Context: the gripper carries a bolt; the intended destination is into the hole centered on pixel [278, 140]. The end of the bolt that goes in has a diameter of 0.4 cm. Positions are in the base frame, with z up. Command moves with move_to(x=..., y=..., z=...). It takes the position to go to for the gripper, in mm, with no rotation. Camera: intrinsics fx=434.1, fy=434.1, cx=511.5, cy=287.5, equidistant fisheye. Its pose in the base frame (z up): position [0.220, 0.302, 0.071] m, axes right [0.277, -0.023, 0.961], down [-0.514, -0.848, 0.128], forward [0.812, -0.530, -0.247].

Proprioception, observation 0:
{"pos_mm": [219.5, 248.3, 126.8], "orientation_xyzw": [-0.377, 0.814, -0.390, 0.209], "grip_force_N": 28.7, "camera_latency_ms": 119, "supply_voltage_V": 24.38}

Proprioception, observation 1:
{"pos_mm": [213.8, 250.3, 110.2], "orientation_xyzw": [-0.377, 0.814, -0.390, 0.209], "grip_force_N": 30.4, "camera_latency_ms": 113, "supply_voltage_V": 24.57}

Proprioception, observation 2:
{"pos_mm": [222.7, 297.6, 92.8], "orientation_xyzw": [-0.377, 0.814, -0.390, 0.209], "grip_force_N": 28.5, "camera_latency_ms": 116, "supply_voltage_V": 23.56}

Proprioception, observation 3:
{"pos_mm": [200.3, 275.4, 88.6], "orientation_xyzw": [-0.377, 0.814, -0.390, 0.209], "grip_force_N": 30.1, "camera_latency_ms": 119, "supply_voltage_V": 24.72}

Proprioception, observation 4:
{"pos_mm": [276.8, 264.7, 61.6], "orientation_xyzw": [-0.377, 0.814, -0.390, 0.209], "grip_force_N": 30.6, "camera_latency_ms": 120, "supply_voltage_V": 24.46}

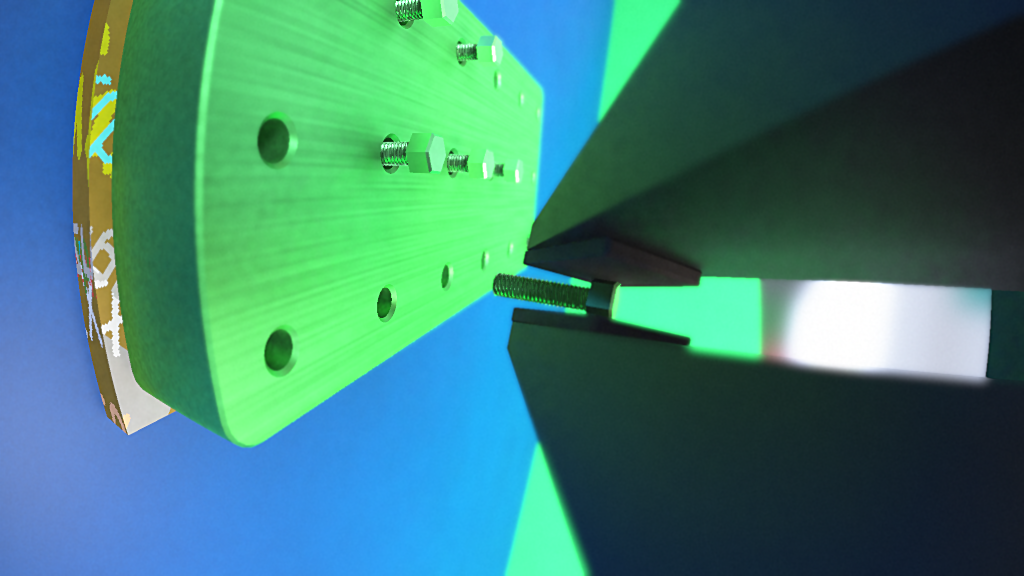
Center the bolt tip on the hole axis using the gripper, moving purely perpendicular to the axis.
move_to(x=256.9, y=292.9, z=61.6)
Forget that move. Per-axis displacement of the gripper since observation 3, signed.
[76.5, -10.7, -27.0]
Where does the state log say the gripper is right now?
[276.8, 264.7, 61.6]
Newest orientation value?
[-0.377, 0.814, -0.390, 0.209]
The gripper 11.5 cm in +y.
move_to(x=276.8, y=379.7, z=61.6)
